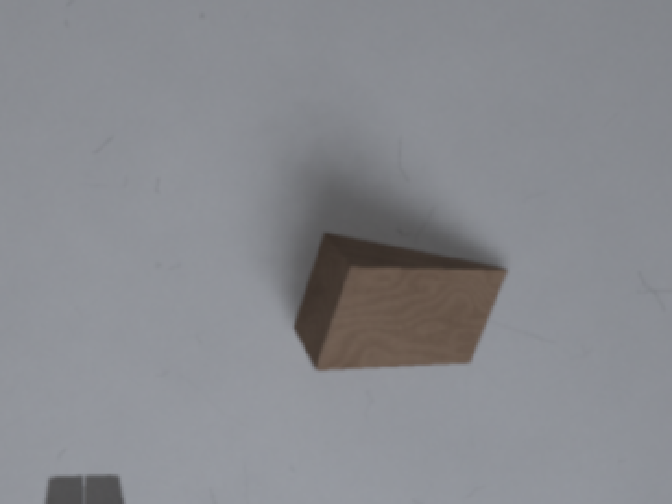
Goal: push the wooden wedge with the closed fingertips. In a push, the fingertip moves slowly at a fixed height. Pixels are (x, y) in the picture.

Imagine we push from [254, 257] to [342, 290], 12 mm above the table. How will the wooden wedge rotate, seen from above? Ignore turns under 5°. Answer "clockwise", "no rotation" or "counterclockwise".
no rotation
